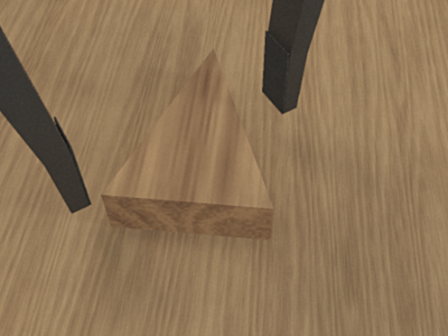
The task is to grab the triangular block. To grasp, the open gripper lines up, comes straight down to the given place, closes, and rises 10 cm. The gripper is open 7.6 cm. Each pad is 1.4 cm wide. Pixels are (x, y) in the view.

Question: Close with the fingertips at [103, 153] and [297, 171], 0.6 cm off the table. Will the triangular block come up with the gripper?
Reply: Yes
